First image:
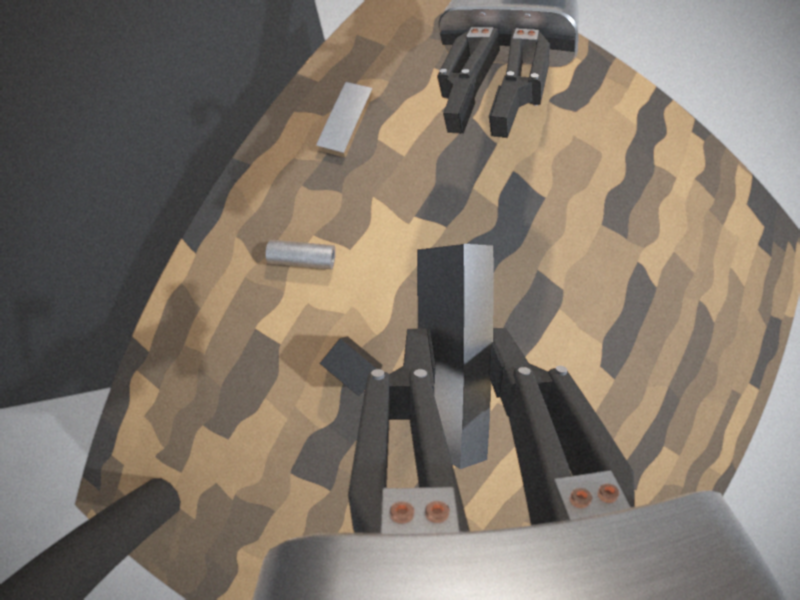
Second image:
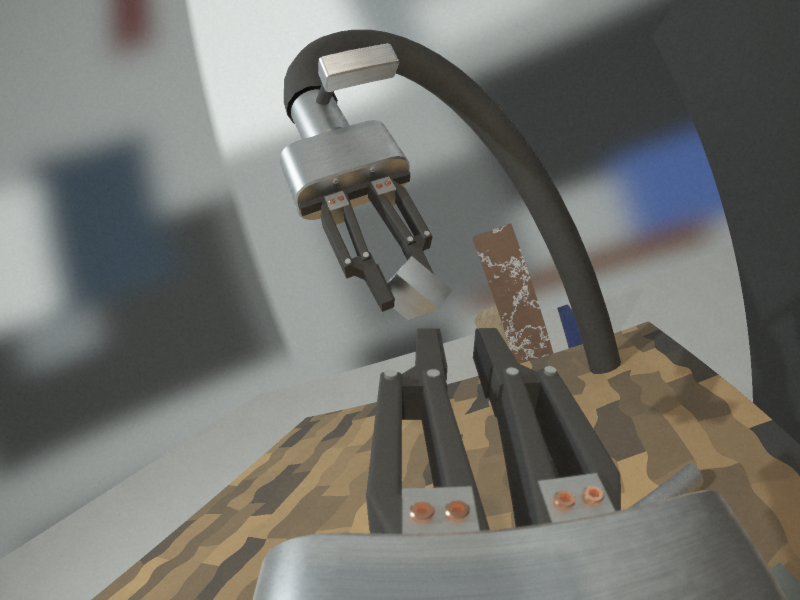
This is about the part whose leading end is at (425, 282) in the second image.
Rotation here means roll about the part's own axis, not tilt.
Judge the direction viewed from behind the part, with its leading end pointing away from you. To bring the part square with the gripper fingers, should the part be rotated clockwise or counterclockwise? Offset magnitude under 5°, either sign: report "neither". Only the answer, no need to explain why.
counterclockwise

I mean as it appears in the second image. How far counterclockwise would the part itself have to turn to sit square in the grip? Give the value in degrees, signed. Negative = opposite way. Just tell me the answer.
-29

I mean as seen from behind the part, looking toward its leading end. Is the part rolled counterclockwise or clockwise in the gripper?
clockwise

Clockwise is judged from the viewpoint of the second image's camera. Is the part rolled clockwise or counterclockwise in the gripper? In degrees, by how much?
counterclockwise, 29°
